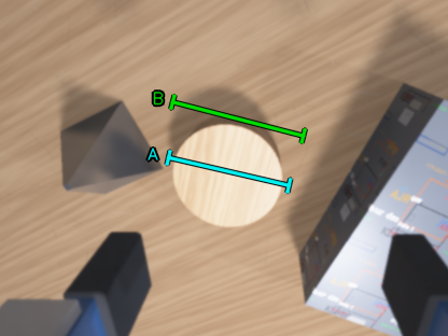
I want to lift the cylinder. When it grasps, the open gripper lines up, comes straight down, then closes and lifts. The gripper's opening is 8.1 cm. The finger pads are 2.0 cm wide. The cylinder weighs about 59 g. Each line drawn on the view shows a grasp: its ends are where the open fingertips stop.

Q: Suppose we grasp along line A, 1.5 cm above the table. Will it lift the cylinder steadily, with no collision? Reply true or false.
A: true
